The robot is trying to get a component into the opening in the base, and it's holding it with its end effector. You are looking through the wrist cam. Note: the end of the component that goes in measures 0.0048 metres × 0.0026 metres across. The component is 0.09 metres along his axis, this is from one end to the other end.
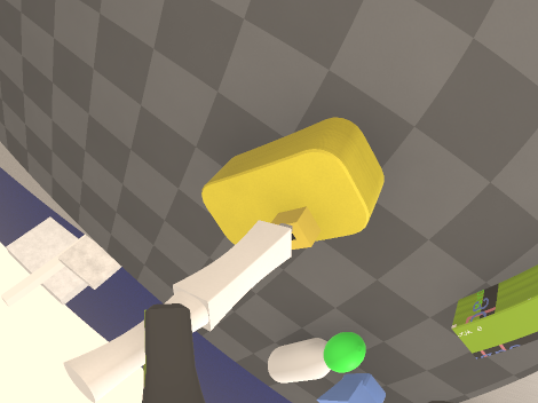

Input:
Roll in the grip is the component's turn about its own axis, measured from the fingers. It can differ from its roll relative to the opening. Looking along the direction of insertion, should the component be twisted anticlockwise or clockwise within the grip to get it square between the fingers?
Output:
clockwise

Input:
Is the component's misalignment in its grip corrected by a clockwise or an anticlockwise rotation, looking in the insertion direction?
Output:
Clockwise

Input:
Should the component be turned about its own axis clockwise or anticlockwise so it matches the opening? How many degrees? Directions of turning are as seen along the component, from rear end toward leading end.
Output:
Hard to tell from this view: somewhere between 0° and 35° anticlockwise. A closer look or another angle would help.

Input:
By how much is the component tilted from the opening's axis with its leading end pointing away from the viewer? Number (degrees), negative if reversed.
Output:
7

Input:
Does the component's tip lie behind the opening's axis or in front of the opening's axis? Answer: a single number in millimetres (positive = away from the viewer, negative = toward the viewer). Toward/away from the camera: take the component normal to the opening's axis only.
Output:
-7.8

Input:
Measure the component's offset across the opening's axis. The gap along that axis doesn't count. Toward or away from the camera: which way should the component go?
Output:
Away from the camera

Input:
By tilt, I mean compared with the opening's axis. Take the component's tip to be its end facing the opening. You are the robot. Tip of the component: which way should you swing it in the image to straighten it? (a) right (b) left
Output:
b

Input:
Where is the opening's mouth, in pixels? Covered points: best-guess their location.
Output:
x=289, y=237

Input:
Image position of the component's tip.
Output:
x=287, y=227

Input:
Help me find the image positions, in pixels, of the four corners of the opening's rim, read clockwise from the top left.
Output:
x=281, y=235, x=292, y=233, x=296, y=239, x=285, y=241

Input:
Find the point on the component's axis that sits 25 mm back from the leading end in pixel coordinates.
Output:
x=247, y=262

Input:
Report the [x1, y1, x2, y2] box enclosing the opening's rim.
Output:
[281, 233, 296, 241]

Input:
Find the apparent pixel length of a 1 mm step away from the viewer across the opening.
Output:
1.6

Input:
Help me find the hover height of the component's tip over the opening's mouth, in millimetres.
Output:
2.8 mm

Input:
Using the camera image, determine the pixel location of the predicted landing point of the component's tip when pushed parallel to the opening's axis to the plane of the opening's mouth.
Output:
x=290, y=222

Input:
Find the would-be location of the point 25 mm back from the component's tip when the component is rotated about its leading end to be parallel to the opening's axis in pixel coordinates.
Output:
x=252, y=274
